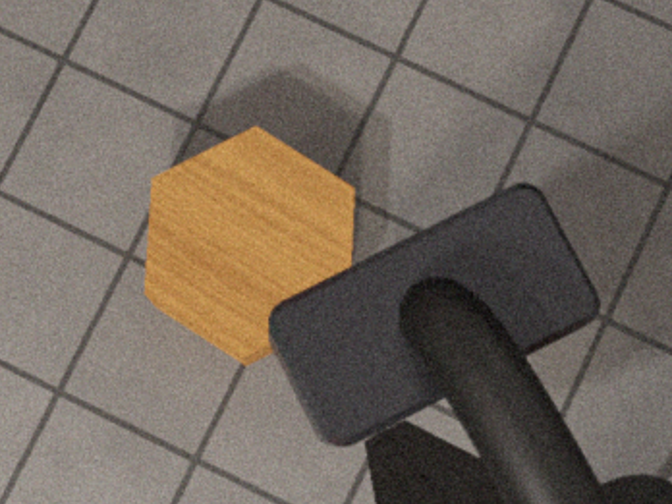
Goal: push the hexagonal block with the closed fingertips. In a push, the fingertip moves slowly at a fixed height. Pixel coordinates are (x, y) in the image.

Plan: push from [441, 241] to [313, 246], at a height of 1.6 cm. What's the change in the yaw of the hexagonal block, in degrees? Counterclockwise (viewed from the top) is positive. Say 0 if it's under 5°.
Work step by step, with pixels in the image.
In the image, it goes mostly left.
The center of mass is at [251, 250].
The push's line passes through the center of mass.
Pushing left, through the center of mass, slides it with almost no turn.
Answer: 0
